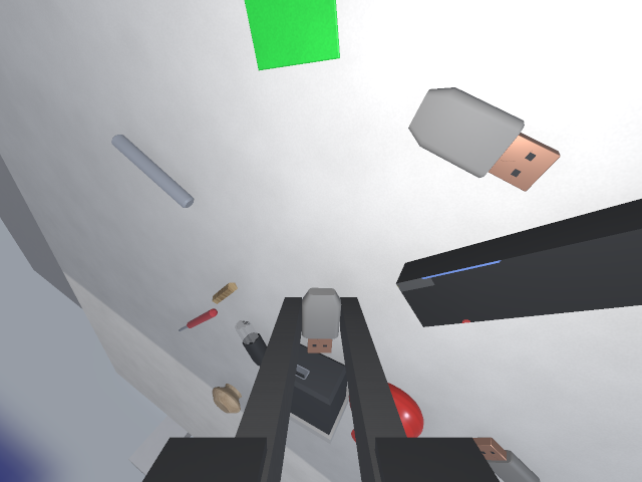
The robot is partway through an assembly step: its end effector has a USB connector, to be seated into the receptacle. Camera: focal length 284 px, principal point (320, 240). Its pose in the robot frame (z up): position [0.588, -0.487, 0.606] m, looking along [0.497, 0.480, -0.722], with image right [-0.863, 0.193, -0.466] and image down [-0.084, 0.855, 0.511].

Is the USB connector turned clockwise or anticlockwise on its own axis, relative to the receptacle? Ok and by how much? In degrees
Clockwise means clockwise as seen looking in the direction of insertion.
anticlockwise, 27.8°

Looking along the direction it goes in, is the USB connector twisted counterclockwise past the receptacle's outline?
Yes.

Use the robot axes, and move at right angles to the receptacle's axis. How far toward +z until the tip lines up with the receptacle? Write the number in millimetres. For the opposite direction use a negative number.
0

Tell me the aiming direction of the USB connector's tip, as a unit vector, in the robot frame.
[0.22, 0.97, 0.07]

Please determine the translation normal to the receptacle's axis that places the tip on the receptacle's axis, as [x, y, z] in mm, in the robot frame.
[14.3, -3.2, 0.2]

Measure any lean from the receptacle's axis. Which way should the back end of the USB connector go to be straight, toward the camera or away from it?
Toward the camera, by 3.6°.

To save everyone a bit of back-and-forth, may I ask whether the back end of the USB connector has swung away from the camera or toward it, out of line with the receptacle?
Away

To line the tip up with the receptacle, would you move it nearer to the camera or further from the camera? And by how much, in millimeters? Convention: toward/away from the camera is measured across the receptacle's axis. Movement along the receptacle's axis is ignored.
further, 8 mm

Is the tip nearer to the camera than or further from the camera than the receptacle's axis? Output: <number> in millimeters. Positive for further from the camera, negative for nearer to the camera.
-8

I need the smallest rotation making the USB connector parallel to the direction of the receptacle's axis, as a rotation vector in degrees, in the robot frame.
[-4, 1, 0]

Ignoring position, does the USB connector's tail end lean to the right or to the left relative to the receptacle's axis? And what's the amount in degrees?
right, 2.1°

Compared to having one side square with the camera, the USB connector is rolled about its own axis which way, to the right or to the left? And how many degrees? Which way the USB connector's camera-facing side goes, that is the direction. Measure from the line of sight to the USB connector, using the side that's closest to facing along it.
right, 2.0°

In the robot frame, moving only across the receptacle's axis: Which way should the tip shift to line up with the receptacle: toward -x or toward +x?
+x

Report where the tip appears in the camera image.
(319, 349)

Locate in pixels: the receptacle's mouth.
(297, 370)

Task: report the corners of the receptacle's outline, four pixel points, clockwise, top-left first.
(290, 362), (308, 371), (304, 378), (286, 369)

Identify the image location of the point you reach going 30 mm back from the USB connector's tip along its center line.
(321, 306)

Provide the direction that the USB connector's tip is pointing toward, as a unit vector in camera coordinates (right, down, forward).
[-0.03, 0.85, 0.52]

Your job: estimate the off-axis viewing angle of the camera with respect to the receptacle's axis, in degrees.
30.5°

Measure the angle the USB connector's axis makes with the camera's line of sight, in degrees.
37.6°

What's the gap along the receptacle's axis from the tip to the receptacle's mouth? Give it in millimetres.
31 mm

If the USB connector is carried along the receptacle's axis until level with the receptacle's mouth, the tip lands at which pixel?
(319, 381)
